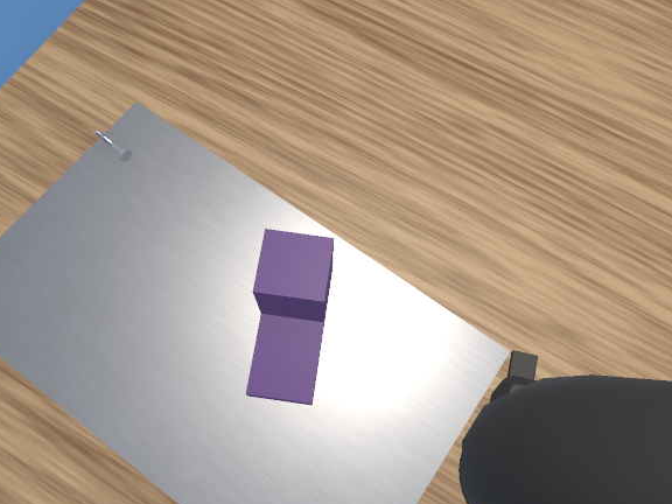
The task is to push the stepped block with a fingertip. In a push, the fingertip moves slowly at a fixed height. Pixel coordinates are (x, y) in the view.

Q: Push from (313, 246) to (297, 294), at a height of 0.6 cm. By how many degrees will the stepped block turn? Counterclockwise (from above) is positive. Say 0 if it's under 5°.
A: 0
